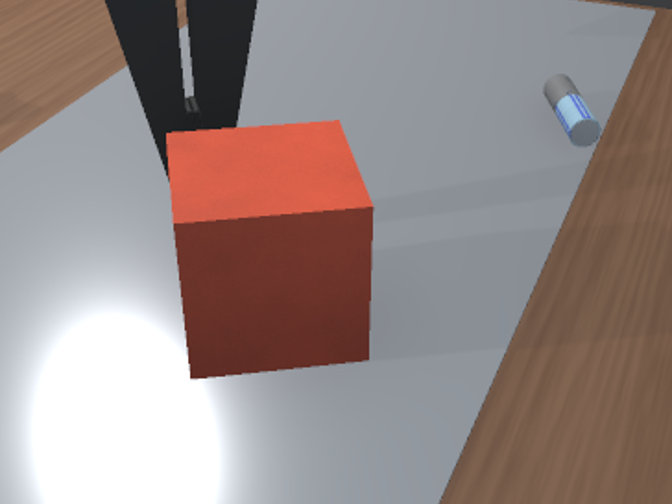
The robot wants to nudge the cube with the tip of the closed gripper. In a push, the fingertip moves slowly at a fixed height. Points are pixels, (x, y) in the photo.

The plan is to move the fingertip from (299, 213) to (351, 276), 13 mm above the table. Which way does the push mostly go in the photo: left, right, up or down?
down

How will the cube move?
It slides, and turns clockwise by about 30° (seen from above).
